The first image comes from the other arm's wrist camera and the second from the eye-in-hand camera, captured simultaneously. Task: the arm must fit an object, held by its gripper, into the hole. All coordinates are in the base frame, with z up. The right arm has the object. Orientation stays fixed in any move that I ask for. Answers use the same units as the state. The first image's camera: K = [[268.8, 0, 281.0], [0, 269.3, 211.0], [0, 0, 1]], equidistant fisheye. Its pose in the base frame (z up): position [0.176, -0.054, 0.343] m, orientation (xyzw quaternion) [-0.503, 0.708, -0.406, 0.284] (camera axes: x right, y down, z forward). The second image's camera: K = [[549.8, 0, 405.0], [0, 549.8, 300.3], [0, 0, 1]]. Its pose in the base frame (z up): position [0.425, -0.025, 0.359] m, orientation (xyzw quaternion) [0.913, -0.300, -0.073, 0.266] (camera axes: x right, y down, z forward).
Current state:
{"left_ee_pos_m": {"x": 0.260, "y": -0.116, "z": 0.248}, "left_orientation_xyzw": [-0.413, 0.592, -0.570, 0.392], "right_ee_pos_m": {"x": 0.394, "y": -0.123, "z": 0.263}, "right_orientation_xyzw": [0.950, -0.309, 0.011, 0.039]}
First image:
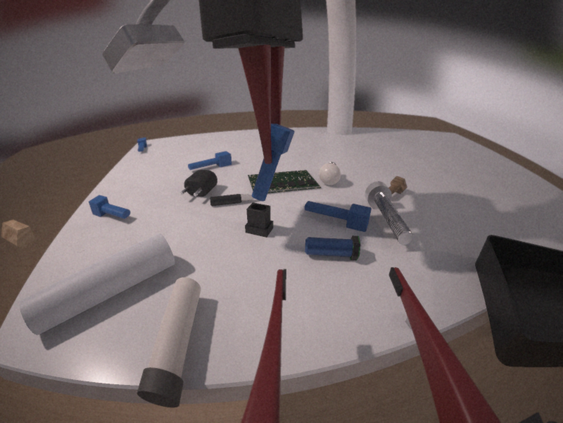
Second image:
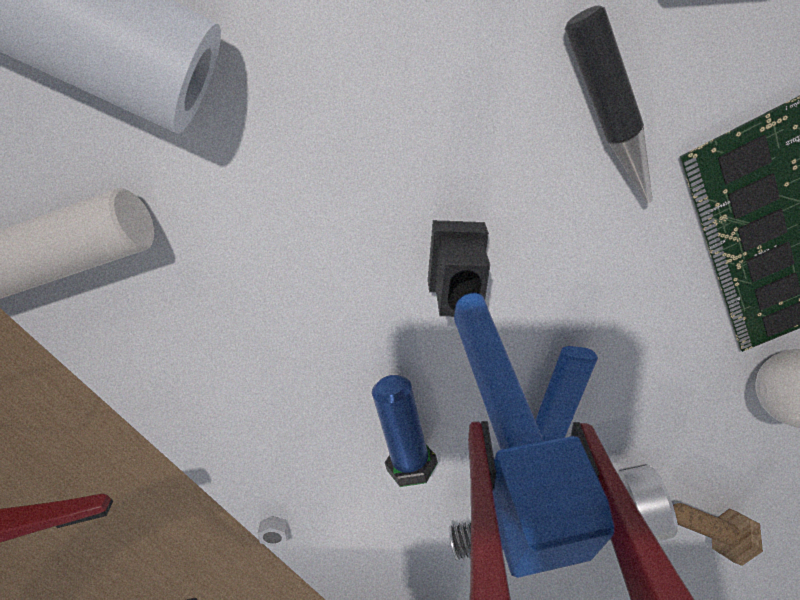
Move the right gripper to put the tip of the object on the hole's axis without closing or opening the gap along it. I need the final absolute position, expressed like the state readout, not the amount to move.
{"x": 0.394, "y": -0.123, "z": 0.263}
